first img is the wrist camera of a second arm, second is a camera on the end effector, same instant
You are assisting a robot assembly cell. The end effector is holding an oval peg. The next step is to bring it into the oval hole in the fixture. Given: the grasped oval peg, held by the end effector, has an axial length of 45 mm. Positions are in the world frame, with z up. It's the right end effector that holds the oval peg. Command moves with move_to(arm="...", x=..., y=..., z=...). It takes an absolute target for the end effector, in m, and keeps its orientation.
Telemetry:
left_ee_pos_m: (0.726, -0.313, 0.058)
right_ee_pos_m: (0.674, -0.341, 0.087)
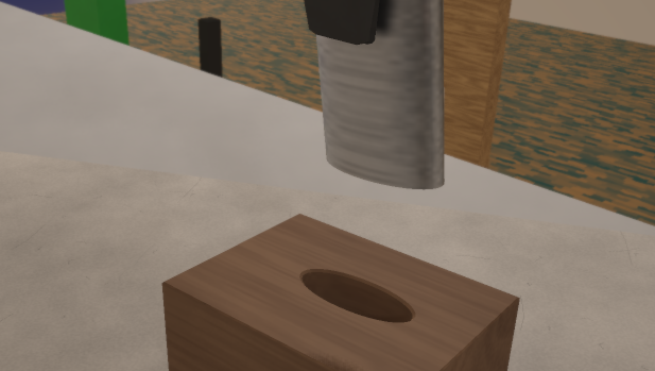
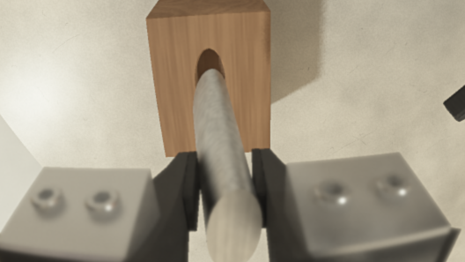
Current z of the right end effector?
0.087 m
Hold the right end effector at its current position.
move_to(arm="right", x=0.674, y=-0.341, z=0.087)
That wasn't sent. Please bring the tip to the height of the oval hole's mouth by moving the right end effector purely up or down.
move_to(arm="right", x=0.674, y=-0.341, z=0.059)
